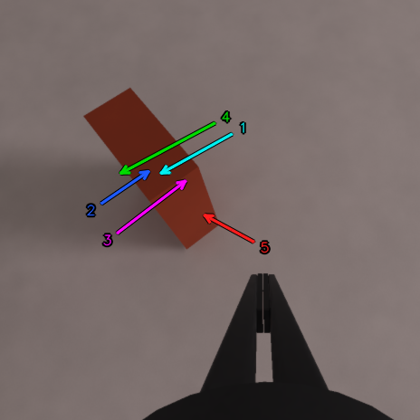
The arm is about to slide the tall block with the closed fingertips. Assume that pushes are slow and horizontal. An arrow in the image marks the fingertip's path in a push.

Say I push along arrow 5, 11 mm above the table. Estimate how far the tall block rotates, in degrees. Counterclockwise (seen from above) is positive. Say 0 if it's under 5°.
0
